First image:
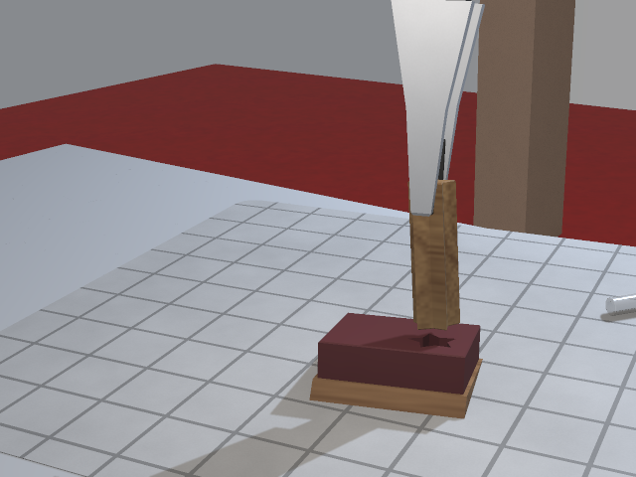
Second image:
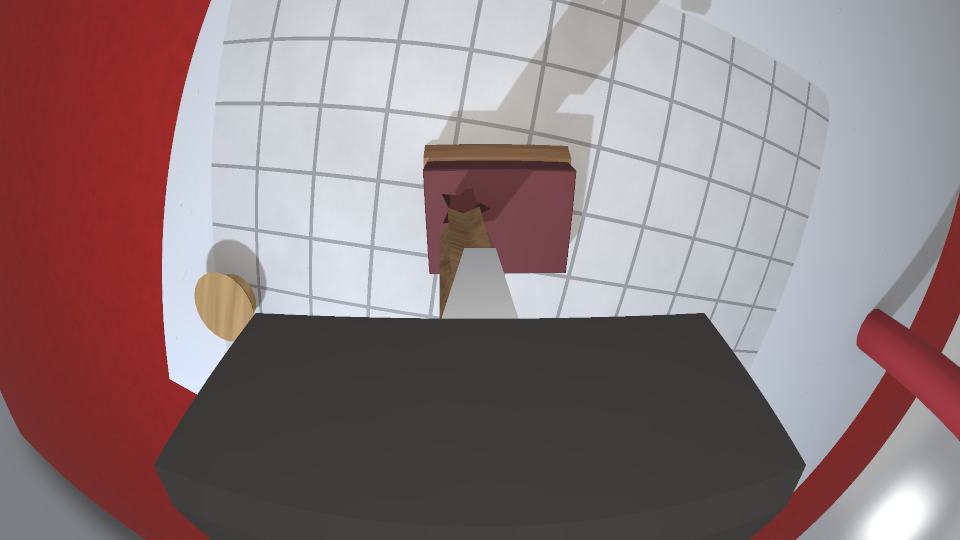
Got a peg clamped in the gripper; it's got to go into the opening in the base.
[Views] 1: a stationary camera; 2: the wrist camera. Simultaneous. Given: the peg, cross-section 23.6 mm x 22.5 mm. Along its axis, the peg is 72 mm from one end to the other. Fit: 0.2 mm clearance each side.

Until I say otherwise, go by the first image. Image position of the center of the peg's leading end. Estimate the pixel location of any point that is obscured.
(435, 325)
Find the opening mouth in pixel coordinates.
(432, 340)
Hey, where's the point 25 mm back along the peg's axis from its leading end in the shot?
(433, 276)
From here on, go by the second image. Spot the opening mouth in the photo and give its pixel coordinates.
(463, 208)
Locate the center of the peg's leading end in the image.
(464, 226)
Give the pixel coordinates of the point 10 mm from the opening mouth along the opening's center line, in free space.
(463, 216)
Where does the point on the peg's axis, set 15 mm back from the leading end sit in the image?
(466, 239)
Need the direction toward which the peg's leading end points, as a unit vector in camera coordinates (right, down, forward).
[-0.09, -0.49, 0.87]
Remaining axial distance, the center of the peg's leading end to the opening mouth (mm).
6 mm
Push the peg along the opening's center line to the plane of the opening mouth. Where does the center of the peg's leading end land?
(464, 221)
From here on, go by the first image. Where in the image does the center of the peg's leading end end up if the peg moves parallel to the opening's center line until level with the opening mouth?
(435, 337)
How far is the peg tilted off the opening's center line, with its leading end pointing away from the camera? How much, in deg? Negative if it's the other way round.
-1
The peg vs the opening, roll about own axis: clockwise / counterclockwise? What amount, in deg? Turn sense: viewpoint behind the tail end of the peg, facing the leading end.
18° clockwise
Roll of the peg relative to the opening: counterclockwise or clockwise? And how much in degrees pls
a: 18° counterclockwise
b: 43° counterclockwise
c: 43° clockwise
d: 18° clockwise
d
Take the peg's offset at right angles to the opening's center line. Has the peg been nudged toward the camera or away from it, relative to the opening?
Away from it
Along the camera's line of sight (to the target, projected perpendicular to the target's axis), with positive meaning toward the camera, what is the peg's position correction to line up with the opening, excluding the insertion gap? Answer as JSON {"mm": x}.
{"mm": 7}
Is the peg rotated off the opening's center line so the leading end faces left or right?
Right
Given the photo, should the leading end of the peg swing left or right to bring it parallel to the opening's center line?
Left
